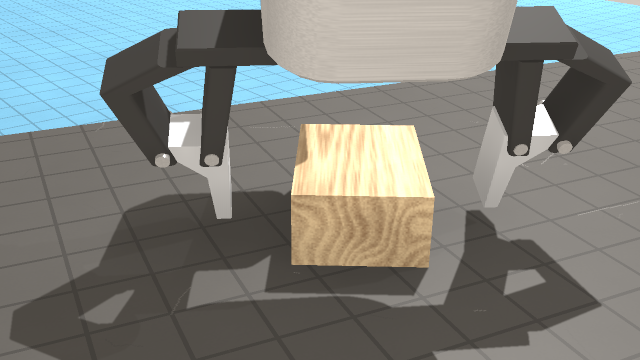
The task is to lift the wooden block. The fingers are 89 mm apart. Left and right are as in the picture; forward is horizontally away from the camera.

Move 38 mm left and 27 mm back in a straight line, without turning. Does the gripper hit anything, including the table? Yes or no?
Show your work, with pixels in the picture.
Path of the gripper's tip: (357, 196) to (244, 231)
Height above the table: 8 mm to 8 mm
After 27 mm, a finger hits the wooden block at (419, 194).
Answer: Yes
